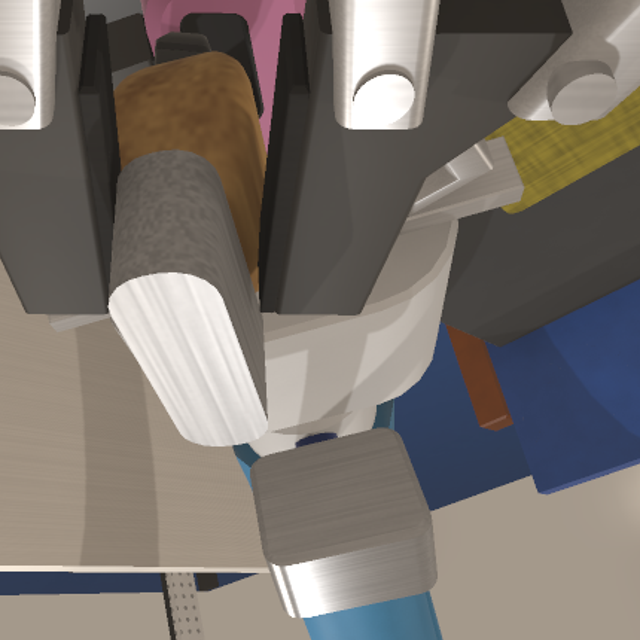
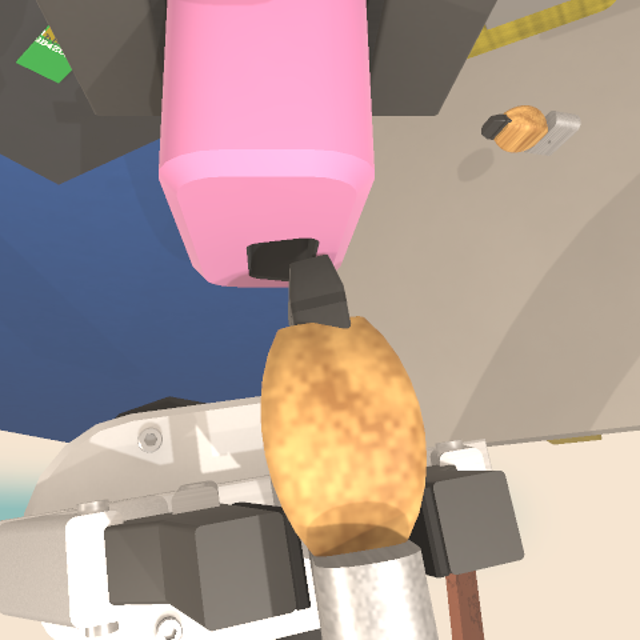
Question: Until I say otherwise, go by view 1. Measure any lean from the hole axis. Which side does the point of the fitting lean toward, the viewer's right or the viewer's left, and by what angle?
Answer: The viewer's right, 8.7°

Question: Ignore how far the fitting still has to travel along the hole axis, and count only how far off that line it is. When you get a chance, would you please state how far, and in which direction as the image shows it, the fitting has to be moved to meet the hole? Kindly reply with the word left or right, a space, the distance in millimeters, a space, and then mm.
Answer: right 3 mm

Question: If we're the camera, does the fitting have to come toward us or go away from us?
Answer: away from us
